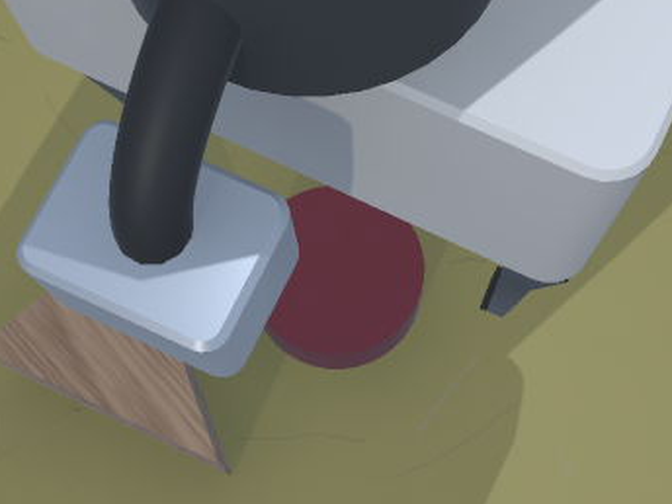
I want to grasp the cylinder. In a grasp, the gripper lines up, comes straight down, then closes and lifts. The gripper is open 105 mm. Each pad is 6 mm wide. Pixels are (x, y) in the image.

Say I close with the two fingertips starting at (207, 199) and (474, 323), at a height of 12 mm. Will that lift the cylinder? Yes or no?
Yes
